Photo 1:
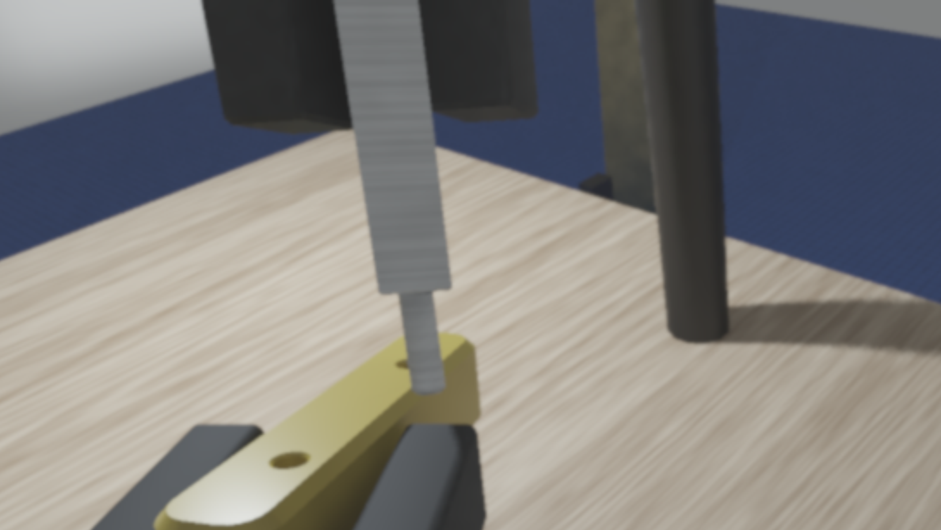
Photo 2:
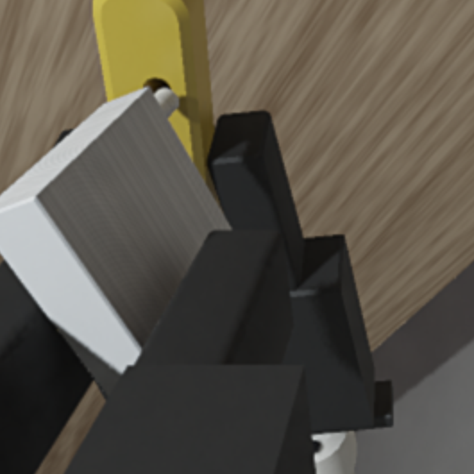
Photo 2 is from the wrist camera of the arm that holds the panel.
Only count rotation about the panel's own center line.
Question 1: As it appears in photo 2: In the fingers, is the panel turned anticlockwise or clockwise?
anticlockwise
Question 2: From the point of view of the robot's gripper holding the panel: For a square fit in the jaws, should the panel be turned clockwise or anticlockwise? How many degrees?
clockwise, 21°
